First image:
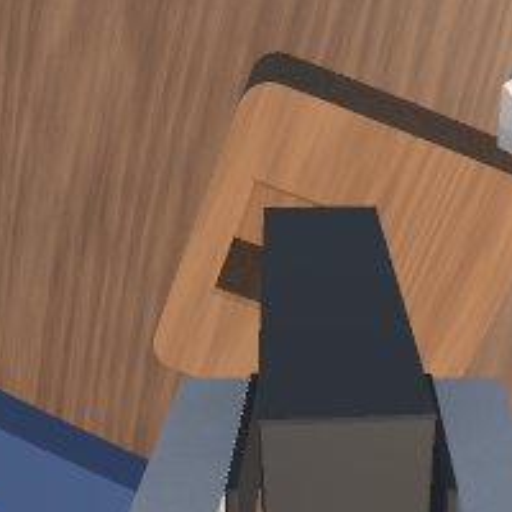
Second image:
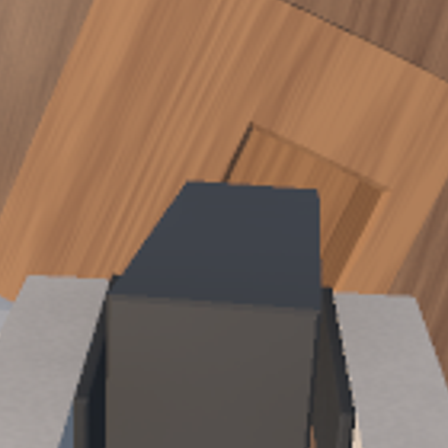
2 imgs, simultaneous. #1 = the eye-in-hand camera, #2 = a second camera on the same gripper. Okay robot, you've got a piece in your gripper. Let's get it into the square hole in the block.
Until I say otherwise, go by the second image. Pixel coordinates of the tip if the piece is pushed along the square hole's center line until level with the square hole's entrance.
(249,239)
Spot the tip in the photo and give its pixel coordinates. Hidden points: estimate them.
(249,248)
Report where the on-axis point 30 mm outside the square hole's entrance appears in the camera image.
(290,275)
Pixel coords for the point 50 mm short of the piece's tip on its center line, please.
(222,350)
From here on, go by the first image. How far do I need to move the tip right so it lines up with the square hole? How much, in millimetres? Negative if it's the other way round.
-5.5
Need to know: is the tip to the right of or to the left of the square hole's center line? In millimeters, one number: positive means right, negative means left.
5.5
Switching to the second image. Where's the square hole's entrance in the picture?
(287,225)
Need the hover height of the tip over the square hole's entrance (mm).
5.8 mm
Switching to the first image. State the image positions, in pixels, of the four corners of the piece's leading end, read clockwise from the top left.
(266,209), (372,207), (370,301), (269,304)
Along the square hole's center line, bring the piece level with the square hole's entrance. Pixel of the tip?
(319,244)
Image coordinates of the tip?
(319,256)
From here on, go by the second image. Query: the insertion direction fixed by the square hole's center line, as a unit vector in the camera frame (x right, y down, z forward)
[0.06, -0.30, 0.95]
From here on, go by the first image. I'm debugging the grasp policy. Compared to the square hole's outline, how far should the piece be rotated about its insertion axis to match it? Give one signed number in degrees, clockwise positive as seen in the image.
22°
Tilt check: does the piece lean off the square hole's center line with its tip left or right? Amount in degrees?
left, 2 degrees
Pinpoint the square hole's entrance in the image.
(289,258)
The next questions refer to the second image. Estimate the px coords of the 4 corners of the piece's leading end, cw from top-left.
(190,183), (315,192), (306,312), (184,303)
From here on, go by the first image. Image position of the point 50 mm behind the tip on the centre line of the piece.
(337,411)
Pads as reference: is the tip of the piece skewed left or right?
left
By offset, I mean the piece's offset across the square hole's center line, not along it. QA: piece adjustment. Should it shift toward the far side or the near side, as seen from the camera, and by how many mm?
Far side, 2.9 mm
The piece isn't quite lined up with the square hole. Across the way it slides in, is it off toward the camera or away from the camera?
toward
